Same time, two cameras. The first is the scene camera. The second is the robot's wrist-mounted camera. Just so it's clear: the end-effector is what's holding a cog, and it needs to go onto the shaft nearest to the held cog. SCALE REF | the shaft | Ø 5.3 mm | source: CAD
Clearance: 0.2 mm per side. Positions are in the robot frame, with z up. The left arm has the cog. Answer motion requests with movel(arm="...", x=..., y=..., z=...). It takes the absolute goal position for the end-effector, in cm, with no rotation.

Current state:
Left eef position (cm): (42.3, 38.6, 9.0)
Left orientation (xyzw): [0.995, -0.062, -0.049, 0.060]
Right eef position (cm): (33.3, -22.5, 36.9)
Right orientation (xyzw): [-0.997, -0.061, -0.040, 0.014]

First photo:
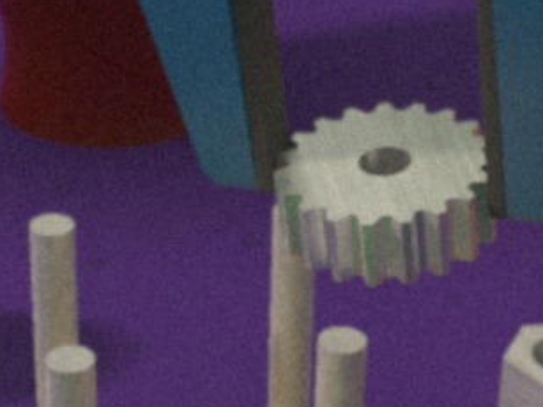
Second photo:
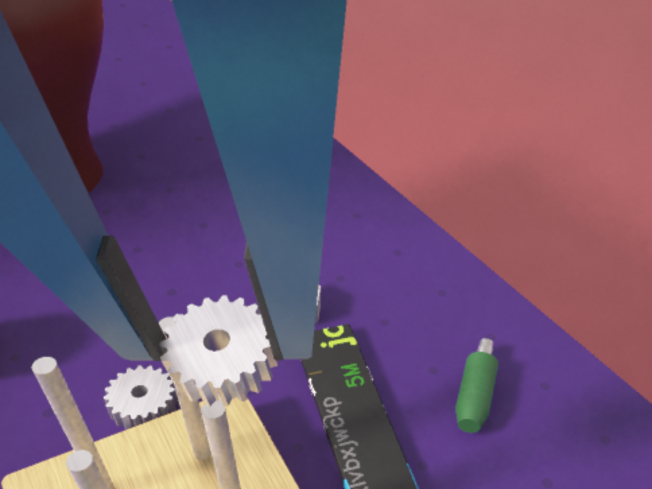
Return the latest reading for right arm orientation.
[-0.997, -0.061, -0.040, 0.014]

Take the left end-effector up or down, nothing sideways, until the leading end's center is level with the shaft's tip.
movel(arm="left", x=42.3, y=38.6, z=7.6)
